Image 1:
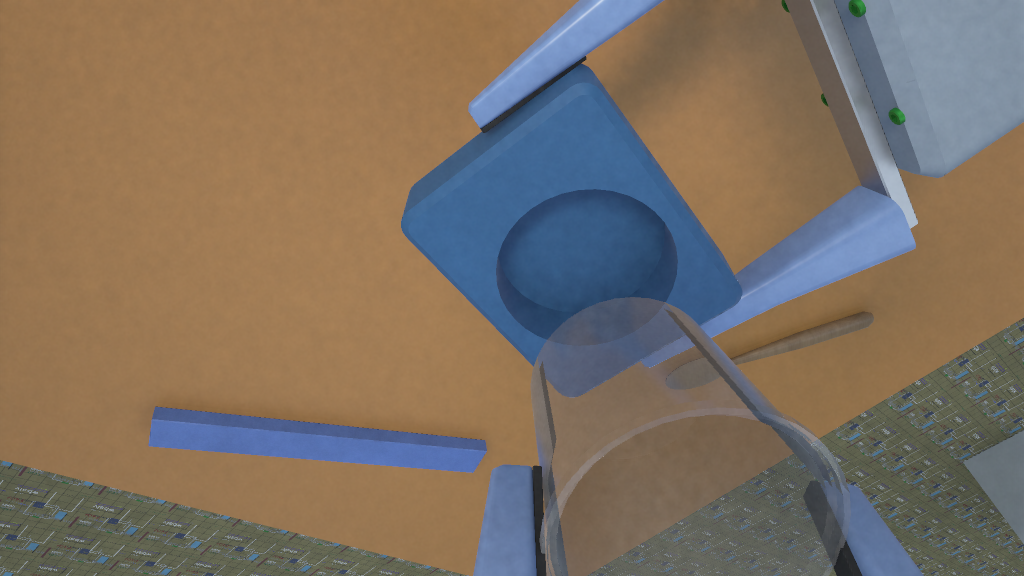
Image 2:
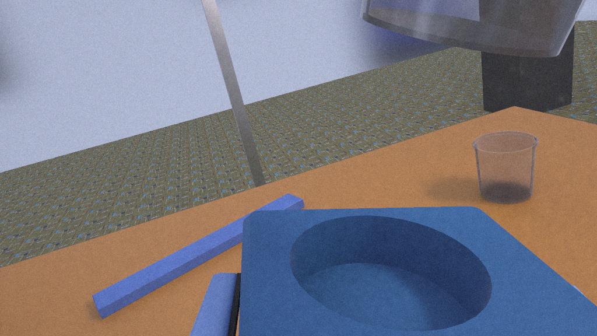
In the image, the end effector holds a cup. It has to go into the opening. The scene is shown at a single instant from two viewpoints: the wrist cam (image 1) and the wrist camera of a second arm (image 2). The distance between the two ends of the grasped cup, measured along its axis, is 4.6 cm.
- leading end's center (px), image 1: (623, 383)
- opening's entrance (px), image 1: (586, 272)
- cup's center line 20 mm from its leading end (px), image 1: (649, 438)
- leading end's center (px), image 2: (453, 30)
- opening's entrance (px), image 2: (386, 260)
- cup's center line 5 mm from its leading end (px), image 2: (461, 5)
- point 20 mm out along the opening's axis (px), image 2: (394, 192)
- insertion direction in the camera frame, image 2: [-0.03, 0.94, 0.35]
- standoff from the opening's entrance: 59.3 mm
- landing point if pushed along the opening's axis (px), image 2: (415, 272)
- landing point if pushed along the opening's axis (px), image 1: (592, 247)

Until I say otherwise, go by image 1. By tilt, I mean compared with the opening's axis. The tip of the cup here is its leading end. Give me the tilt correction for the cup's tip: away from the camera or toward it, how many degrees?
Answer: Toward the camera, 8°

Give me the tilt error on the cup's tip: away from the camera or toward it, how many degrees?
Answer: Away from the camera, 8°

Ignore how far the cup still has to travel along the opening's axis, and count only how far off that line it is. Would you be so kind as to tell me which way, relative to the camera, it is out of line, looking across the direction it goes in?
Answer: Toward the camera

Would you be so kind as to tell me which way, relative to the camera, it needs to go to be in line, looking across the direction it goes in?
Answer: Away from the camera

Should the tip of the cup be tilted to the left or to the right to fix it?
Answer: The tip should be tilted to the right.

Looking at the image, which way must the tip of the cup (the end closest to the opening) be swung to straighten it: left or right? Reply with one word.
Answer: right

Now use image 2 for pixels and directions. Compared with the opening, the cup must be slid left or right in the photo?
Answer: Left

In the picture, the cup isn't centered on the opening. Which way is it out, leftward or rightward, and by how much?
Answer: Rightward, 7.8 mm

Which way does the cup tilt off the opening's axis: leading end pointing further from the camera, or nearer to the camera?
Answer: further
